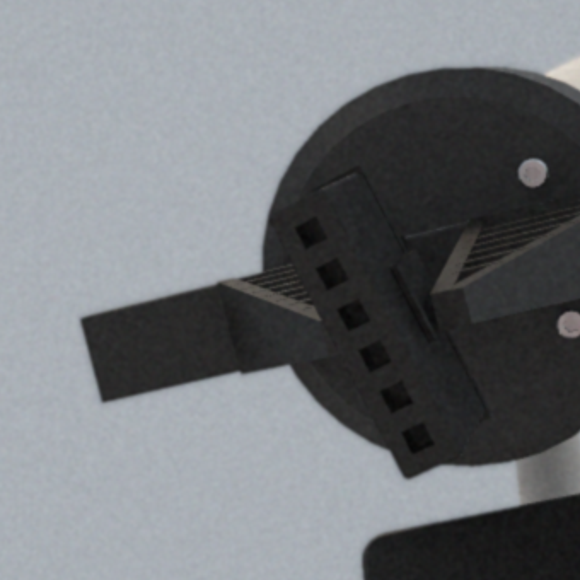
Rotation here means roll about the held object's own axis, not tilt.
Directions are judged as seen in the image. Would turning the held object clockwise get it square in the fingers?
Yes
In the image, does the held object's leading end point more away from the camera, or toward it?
Toward
